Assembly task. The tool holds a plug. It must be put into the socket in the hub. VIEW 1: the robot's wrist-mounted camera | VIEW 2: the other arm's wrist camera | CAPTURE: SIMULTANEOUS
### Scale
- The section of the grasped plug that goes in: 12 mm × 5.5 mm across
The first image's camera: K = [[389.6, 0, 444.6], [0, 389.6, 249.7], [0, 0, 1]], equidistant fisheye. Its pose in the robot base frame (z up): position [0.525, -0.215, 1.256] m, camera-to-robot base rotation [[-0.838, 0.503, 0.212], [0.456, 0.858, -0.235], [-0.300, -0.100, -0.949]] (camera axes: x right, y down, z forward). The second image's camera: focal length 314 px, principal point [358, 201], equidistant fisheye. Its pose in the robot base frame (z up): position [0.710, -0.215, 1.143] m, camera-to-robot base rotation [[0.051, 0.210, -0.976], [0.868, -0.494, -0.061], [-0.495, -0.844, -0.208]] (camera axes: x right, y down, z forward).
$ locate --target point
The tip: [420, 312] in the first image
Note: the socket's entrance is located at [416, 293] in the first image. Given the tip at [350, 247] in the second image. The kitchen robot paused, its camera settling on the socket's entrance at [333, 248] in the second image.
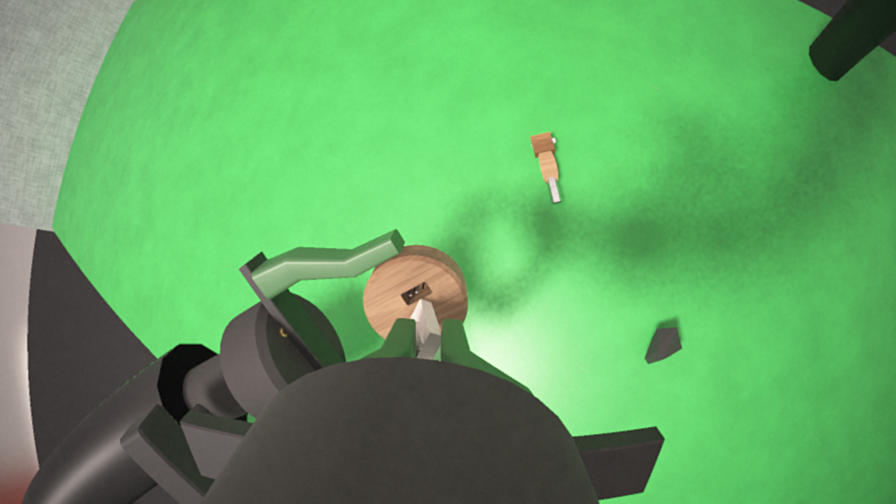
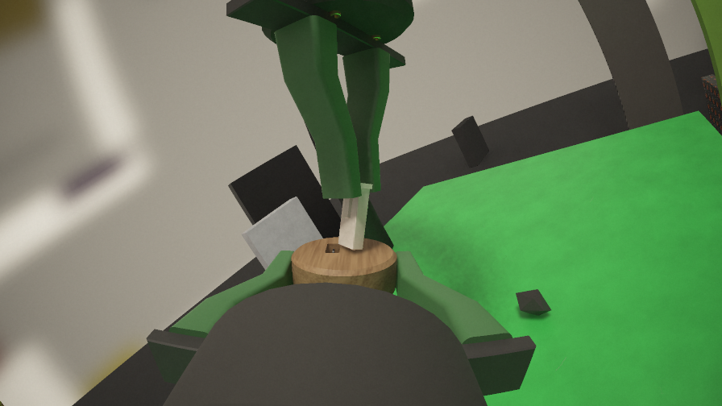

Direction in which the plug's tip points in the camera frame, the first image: [-0.18, -0.34, 0.92]
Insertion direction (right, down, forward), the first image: [0.01, -0.32, 0.95]
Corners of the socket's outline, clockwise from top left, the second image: [327, 243], [340, 243], [339, 253], [324, 252]
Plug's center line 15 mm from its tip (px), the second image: [354, 212]
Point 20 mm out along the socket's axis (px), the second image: [332, 203]
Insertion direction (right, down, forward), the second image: [0.00, 0.98, 0.18]
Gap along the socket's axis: 1.5 mm
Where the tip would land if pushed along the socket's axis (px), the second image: [350, 250]
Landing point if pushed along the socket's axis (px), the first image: [420, 310]
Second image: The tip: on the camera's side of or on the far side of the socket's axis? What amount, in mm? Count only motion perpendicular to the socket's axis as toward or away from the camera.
3.1 mm to the camera's side
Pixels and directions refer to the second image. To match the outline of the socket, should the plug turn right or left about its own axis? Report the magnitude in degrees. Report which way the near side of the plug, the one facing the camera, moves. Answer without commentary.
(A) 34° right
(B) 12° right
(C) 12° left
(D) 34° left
D
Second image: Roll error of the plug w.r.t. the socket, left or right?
Right
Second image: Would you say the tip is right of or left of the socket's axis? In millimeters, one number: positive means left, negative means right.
-7.4
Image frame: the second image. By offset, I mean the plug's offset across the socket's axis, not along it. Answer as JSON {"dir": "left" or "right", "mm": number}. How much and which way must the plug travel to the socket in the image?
{"dir": "left", "mm": 7.4}
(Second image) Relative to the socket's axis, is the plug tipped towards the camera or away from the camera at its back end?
Away
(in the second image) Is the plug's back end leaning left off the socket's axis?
No
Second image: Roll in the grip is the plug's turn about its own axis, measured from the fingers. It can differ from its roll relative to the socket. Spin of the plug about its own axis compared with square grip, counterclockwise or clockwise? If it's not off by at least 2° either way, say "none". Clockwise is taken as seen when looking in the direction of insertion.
Clockwise
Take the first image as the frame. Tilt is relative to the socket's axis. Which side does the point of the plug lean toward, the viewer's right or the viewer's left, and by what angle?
The viewer's left, 11°
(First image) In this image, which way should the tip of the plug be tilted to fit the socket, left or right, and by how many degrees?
Right, 11 degrees
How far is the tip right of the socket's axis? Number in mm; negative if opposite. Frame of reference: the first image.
2.8
